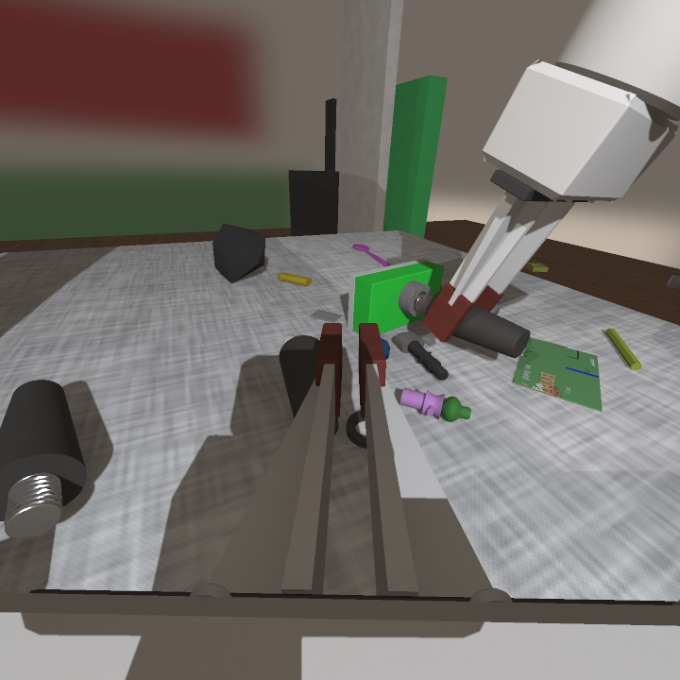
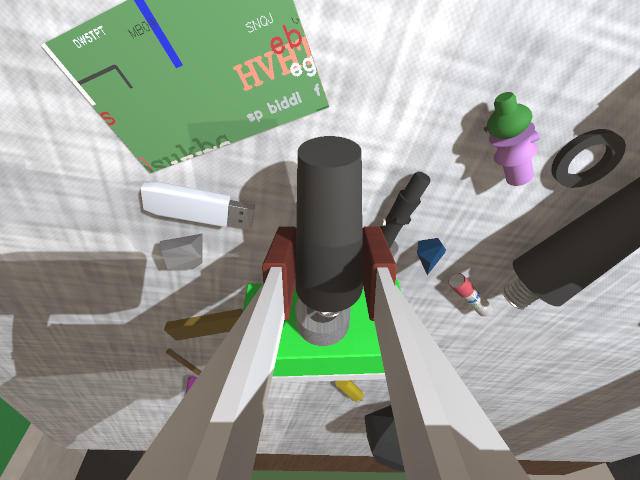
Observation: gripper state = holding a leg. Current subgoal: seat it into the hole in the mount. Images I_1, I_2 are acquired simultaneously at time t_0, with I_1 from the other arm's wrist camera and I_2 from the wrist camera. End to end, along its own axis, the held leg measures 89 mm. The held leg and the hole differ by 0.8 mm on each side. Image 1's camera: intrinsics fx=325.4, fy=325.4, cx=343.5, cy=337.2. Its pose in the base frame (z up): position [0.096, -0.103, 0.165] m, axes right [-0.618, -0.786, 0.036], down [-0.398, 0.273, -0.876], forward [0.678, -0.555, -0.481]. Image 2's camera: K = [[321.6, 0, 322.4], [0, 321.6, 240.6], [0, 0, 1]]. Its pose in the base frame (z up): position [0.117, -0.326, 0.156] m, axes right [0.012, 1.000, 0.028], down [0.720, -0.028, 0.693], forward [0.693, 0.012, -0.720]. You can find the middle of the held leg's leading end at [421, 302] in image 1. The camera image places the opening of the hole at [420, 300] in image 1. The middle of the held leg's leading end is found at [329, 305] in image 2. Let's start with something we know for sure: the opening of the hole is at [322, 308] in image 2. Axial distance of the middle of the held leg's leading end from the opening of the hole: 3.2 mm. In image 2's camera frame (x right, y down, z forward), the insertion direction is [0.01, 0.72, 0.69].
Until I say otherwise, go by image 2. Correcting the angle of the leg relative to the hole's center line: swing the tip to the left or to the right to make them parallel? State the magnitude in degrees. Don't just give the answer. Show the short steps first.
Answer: Tip at [329, 305]
50 mm back along its center line: [329, 235]
If it were straight, that would be at [329, 235]
The difference has a component of 0.0 px to the left
At about 2.39 px/mm, that's 0.0 / 2.39 = 0.0 mm
Its rear end leans asin(0.0 / 50) = 0° that way
=> 0°
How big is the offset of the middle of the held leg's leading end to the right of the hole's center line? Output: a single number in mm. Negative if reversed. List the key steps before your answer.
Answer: Tip at [329, 305], hole at [322, 308]
Gap along the axis ≈ 3.2 mm
Pushed straight in, it lands at [329, 308]
Its miss has a component of 6.2 px to the right
Scale that way ≈ 1.87 px/mm
Offset = 6.2 / 1.87 = 3.3 mm
=> 3.3
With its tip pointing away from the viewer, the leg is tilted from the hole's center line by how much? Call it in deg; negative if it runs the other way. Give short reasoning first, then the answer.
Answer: Tip at [329, 305]
50 mm back along its center line: [329, 235]
If it were straight, that would be at [329, 235]
The difference has a component of 0.0 px toward the viewer
At about 1.63 px/mm, that's 0.0 / 1.63 = 0.0 mm
Its rear end leans asin(0.0 / 50) = 0° that way
=> 0
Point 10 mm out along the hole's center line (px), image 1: [429, 304]
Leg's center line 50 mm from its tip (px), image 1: [471, 323]
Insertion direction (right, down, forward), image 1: [-0.62, -0.40, 0.68]
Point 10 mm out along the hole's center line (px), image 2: [322, 297]
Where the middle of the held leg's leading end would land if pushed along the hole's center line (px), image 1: [418, 301]
